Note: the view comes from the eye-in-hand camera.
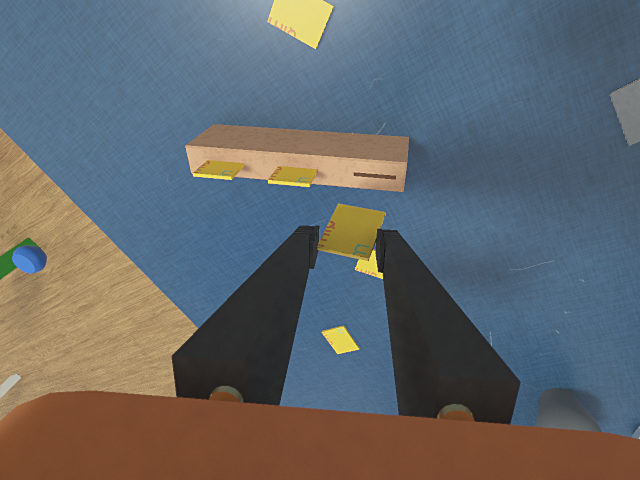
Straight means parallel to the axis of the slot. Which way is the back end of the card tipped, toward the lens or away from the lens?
Away from the lens
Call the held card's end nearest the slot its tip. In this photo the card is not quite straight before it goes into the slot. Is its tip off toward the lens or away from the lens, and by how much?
Toward the lens, 11°
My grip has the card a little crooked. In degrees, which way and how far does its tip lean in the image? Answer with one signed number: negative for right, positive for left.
-6°
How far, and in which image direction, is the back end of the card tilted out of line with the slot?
6° to the left
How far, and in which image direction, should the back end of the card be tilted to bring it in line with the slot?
6° to the right
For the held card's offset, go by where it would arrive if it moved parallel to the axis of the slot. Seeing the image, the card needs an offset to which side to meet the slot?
The right
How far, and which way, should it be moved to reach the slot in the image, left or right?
2.6 mm right
